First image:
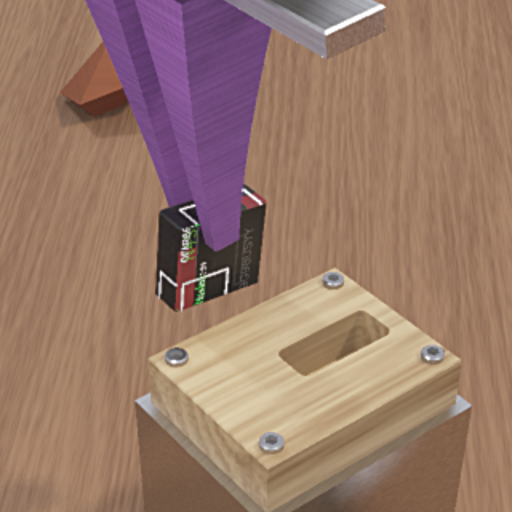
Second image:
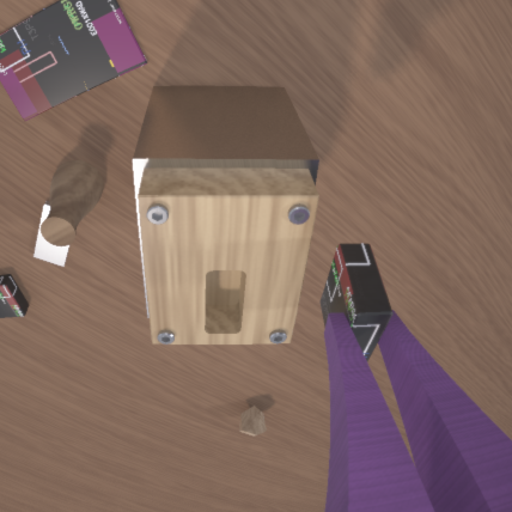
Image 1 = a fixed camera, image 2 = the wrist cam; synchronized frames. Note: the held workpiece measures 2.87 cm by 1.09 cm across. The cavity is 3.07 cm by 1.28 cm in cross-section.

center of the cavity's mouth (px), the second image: [224, 304]
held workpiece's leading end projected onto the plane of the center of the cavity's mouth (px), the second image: [342, 271]
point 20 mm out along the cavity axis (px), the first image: [338, 282]
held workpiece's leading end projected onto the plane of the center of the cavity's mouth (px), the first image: [207, 293]
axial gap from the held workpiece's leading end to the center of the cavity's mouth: 1.5 mm
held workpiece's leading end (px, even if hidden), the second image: [343, 274]
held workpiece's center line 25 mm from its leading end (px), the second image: [360, 338]
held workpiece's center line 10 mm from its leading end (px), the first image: [209, 258]
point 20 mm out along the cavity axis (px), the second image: [226, 351]
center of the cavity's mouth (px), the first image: [334, 342]

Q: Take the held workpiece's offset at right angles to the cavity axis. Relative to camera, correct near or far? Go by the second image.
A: Far

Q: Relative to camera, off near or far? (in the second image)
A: Near
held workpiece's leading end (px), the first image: [207, 288]
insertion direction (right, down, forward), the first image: [0.01, 0.74, 0.67]
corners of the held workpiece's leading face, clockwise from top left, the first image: [155, 294], [236, 265], [257, 283], [175, 312]
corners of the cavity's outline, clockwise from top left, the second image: [205, 270], [246, 270], [240, 333], [204, 333]

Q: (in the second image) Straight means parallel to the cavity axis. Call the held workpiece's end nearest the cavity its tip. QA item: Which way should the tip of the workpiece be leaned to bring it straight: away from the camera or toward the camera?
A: The tip should be leaned 5° away from the camera.

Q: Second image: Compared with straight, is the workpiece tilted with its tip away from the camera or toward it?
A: It's tilted with its tip toward the camera.

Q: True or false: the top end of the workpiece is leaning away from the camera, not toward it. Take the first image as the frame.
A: True

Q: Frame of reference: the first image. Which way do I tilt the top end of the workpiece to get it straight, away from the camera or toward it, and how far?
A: Toward the camera, 3 degrees
